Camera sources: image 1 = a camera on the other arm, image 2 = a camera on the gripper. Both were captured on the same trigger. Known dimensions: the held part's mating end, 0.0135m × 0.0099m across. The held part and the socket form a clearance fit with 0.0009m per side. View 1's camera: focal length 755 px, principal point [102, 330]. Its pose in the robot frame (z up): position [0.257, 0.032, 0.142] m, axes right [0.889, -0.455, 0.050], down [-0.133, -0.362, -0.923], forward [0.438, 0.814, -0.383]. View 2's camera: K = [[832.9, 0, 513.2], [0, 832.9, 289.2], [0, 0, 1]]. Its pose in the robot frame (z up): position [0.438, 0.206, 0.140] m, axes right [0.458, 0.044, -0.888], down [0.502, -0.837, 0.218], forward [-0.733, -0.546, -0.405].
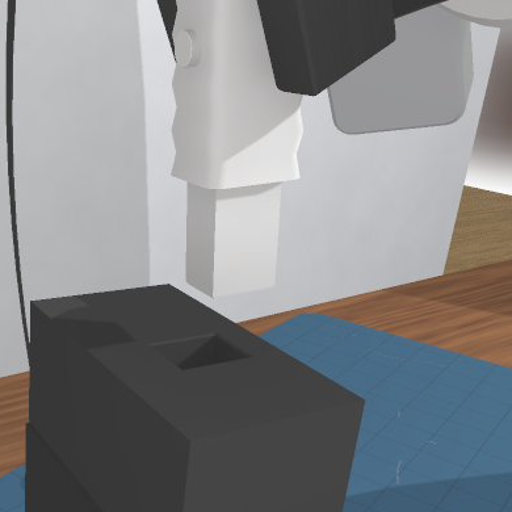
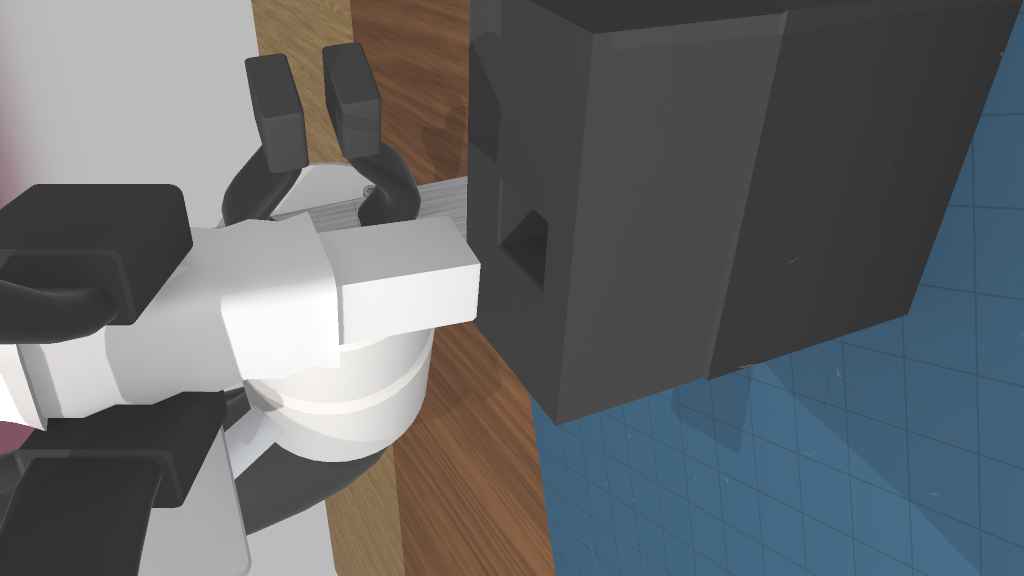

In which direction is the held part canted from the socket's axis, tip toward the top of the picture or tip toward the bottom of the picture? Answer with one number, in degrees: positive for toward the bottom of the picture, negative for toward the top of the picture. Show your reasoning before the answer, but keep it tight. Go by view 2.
Tip at [463, 266]
30 mm back along its center line: [254, 299]
If it were straight, that would be at [258, 312]
The difference has a component of 13.8 px toward the top of the picture
At about 7.44 px/mm, that's 13.8 / 7.44 = 1.9 mm
Its tail end leans asin(1.9 / 30) = 4° that way, so its tip points toward the bottom of the picture
=> 4
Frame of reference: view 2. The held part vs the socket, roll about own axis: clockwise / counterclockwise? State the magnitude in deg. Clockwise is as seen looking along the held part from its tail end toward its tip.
3° clockwise
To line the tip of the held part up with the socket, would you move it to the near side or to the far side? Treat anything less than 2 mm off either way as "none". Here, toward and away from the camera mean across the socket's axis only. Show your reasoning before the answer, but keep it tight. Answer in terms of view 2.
View 2: tip at [463, 266], socket at [521, 235]
View 1: tip at [229, 285], socket at [199, 350]
Let g be the gap along the axis, d the offset away from view 2's camera, and s the offset downward in view 2
s ≈ 2.8 mm
In view 2 it looks 9.4 mm out along the axis: 0.9 g + 0.43 d = 9.4
In view 1 it looks 12.8 mm out along the axis: 0.92 g - 0.37 d - 0.14 s = 12.8
Solving: g = 12.6 mm, d = -4.4 mm
=> far side
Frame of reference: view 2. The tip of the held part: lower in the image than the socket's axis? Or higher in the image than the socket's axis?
lower
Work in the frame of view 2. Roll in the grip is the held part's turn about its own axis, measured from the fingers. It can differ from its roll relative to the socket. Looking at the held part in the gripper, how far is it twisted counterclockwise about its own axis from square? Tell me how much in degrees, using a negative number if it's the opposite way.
-8
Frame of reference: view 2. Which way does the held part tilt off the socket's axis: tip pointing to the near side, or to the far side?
near side
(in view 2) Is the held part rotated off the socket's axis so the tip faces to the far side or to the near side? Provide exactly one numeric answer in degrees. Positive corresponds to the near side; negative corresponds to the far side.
3
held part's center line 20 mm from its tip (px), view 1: [233, 180]
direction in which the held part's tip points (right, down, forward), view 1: [0.03, 0.92, 0.39]
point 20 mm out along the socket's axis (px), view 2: [402, 260]
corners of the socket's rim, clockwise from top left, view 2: [500, 181], [546, 223], [541, 290], [498, 244]
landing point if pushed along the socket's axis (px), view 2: [537, 249]
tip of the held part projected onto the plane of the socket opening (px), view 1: [222, 346]
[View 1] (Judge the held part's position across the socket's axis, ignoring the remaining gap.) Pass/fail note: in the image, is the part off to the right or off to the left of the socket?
Off to the right
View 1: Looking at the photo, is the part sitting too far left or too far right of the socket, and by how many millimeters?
Too far right, 4.2 mm
